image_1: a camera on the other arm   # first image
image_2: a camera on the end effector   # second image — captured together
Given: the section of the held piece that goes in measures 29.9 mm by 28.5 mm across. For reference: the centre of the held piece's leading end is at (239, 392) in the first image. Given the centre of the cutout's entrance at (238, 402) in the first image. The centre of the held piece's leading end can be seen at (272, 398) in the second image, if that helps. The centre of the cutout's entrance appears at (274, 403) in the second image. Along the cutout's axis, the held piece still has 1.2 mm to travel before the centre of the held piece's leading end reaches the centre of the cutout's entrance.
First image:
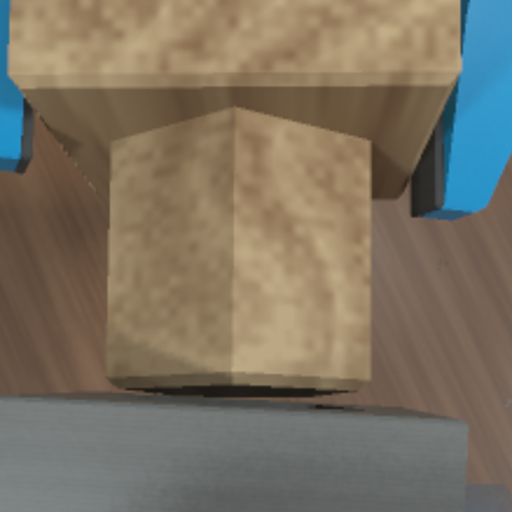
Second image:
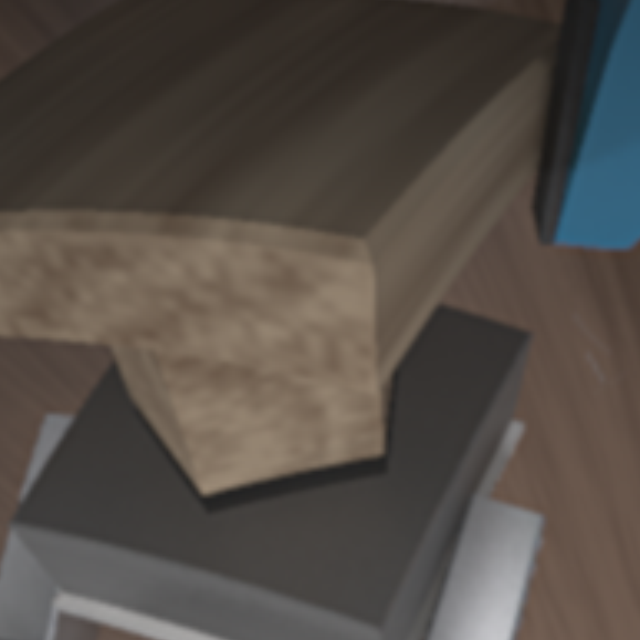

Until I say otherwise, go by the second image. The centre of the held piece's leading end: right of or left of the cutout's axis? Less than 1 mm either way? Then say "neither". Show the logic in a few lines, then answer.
Leading end at (272, 398), cutout at (274, 403)
Gap along the axis ≈ 1.2 mm
Pushed straight in, it lands at (273, 405)
Its miss has a component of 0.9 px left
Scale that way ≈ 9.15 px/mm
Offset = 0.9 / 9.15 = 0.1 mm
=> neither
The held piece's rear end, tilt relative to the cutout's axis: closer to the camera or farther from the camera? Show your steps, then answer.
If it were straight, the held piece would be seen about 40° from end-on
It's seen about 45° from end-on
Its rear end leans 45 - 40 = 5° farther from the camera, so its leading end points closer to the camera
=> Farther
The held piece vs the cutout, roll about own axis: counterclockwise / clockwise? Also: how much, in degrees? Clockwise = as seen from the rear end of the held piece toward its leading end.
0°
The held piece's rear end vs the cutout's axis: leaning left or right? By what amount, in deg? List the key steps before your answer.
Leading end at (272, 398)
30 mm back along its center line: (233, 183)
If it were straight, that would be at (235, 197)
The difference has a component of 0.1 px left
At about 12.39 px/mm, that's 0.1 / 12.39 = 0.0 mm
Its rear end leans asin(0.0 / 30) = 0° that way
=> 0°
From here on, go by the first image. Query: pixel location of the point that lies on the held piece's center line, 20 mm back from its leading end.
(241, 225)
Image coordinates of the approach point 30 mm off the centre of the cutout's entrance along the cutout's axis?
(251, 150)
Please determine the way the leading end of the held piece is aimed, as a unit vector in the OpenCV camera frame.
[-0.01, 1.00, -0.09]
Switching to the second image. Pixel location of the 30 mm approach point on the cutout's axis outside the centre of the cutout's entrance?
(238, 206)
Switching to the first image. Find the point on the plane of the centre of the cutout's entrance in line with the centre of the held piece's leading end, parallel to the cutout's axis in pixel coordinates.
(238, 402)
